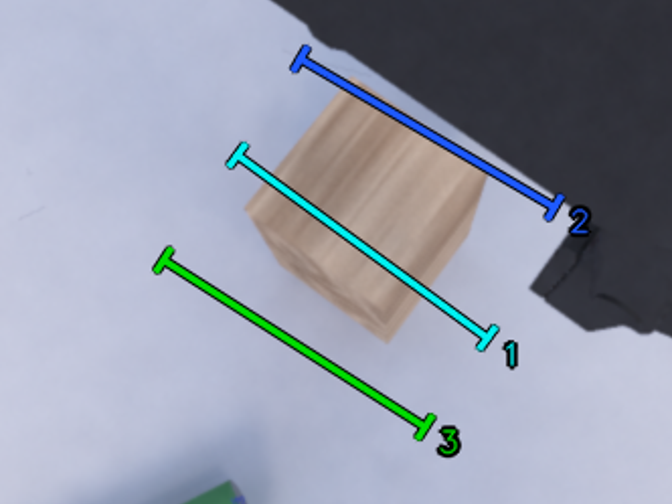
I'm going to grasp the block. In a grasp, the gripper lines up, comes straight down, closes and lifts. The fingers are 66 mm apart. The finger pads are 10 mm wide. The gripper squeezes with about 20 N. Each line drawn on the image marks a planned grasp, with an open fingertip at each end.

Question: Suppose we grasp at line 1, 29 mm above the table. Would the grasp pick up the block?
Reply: Yes.
